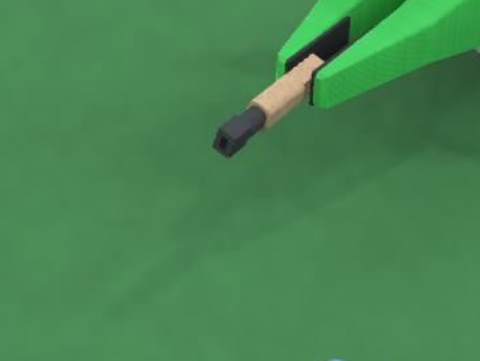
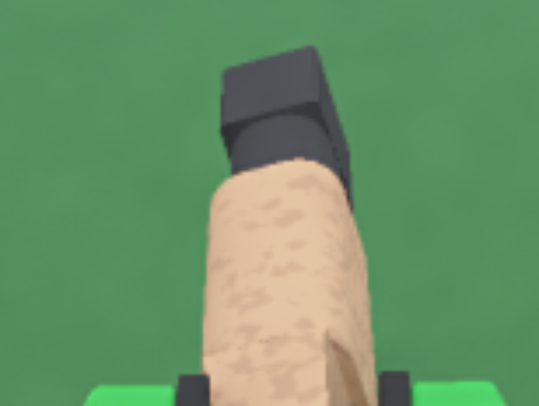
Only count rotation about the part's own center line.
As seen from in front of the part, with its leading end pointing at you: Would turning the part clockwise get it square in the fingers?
no
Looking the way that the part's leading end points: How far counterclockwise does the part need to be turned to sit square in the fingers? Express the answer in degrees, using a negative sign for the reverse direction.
-15
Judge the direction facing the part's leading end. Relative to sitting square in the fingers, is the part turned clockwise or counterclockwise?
clockwise
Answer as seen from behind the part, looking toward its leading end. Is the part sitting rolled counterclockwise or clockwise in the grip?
counterclockwise
